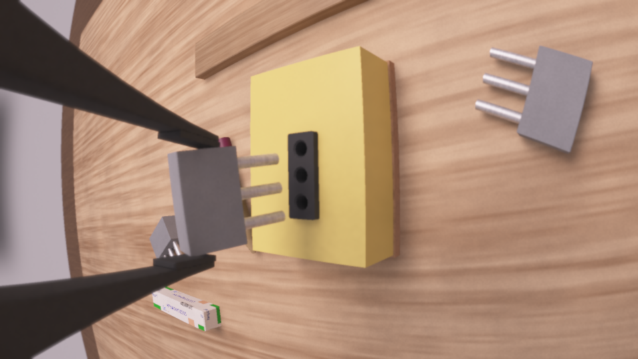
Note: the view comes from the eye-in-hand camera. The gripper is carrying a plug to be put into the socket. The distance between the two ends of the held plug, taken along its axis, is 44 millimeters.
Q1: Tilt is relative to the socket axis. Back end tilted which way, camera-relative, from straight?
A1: Away from the camera.
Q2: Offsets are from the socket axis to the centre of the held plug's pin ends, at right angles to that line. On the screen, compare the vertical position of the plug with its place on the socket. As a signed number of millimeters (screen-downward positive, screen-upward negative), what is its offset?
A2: +5 mm
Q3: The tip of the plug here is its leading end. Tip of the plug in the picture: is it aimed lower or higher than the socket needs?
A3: higher
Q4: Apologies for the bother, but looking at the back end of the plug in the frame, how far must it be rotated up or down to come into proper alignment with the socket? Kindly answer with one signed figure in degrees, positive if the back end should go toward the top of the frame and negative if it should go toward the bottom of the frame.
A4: +6°
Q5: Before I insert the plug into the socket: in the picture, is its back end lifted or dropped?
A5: Dropped
